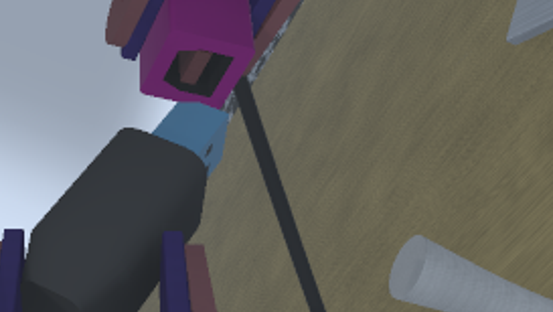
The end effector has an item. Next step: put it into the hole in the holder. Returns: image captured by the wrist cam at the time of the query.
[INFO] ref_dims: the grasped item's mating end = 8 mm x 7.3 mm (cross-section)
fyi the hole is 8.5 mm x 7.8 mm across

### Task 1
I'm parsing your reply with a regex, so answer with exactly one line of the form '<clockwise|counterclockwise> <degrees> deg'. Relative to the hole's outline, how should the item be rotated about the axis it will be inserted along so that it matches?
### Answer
clockwise 18 deg
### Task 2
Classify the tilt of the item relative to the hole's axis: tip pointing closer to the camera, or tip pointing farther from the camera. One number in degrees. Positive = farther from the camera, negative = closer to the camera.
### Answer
13
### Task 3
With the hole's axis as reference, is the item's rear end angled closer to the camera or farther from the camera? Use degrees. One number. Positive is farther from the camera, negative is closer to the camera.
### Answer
-13
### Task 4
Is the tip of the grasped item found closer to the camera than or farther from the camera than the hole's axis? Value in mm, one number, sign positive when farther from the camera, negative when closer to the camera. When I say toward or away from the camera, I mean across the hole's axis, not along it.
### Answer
0.1
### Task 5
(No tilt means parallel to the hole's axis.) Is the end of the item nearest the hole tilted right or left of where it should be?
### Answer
right
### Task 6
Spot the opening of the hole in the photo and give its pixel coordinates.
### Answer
(196,71)
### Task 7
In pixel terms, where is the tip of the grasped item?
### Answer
(201,126)
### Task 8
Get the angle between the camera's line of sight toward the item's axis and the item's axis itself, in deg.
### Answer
44°
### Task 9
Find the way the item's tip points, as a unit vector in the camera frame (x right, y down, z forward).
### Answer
[0.54, -0.58, 0.61]
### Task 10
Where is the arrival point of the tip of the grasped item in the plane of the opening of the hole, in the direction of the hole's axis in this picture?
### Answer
(197,72)
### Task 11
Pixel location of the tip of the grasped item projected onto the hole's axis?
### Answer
(199,126)
